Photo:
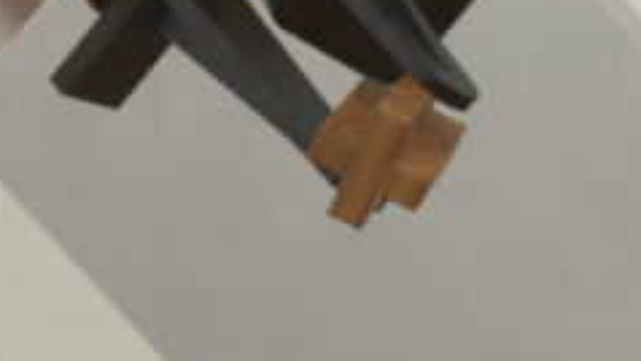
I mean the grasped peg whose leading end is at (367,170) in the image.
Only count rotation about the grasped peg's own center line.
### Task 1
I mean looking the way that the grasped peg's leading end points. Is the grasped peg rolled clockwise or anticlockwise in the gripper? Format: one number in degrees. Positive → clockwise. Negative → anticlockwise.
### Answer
15
